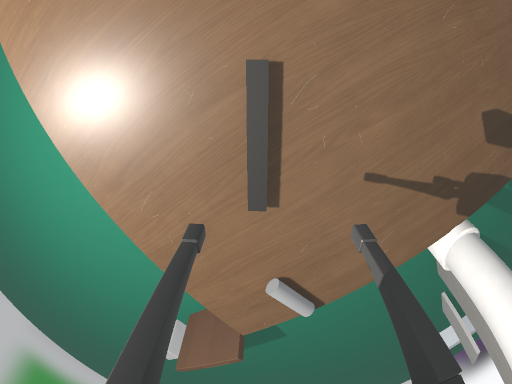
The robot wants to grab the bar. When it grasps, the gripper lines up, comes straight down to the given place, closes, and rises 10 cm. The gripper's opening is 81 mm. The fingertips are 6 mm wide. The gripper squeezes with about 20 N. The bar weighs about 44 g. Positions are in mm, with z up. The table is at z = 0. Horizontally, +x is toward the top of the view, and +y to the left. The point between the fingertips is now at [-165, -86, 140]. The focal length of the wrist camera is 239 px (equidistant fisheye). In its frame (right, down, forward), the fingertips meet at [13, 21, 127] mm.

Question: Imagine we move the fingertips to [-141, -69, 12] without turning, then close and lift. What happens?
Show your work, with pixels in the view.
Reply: Open fingertips: [215, 137] and [296, 137]
Their height above the table: 12 mm
Way in: clear.
The fingers overlap it by 3 mm from their tips.
Width at the pads: 20 mm
Once gripped, the pads press on it head-on.
Weight: about 44 g
Center of mass: [257, 138], 3 mm horizontally from the middle of where it's gripped
The pads can hold that.
Answer: It's held firmly, and lifts cleanly.
